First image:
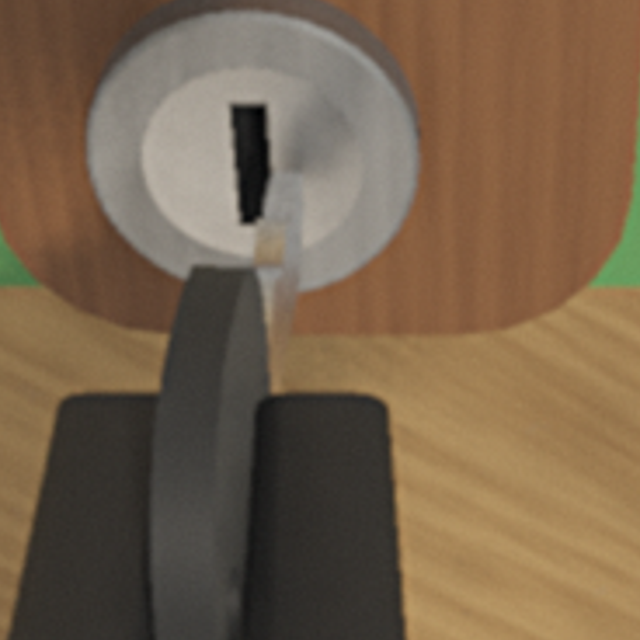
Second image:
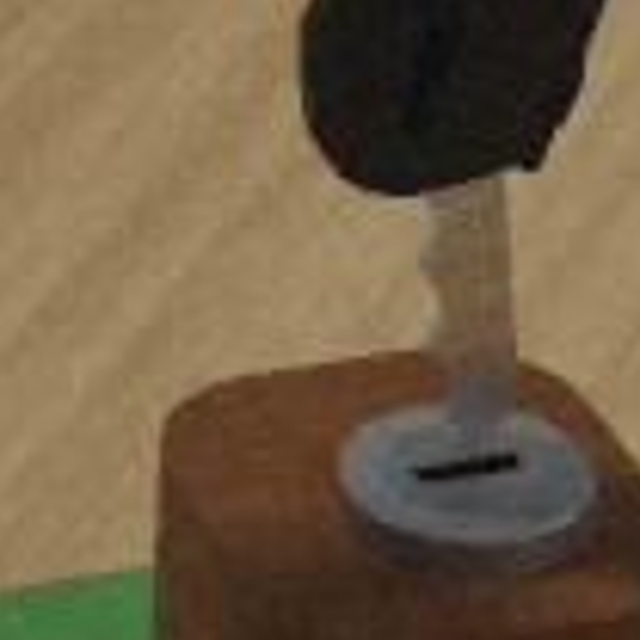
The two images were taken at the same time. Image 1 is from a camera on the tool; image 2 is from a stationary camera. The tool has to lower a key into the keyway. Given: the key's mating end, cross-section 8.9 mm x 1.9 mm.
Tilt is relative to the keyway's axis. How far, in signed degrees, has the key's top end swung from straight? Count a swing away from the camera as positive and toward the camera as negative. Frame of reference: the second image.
-5°
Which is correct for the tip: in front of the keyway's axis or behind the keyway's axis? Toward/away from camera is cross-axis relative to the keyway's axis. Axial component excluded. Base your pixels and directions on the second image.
Behind
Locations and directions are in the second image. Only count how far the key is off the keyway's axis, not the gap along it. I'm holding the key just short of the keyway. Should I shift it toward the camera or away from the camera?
I should shift it toward the camera.
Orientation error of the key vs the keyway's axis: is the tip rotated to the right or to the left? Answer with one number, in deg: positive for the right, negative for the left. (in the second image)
7
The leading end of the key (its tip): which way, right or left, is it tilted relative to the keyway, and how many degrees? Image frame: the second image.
Right, 7°
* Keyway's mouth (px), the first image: [252, 165]
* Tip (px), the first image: [289, 191]
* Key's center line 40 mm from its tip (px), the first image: [219, 527]
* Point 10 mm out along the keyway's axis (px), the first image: [242, 250]
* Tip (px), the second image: [469, 438]
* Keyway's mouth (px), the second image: [467, 468]
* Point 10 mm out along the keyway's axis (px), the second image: [475, 369]
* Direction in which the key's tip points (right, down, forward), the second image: [0.07, 0.84, 0.55]
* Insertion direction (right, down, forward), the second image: [-0.05, 0.88, 0.48]
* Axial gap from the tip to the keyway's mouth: 1.4 mm
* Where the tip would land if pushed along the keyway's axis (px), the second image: [468, 452]
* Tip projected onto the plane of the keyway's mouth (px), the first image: [290, 179]
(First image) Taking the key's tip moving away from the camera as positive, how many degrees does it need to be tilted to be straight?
-8°
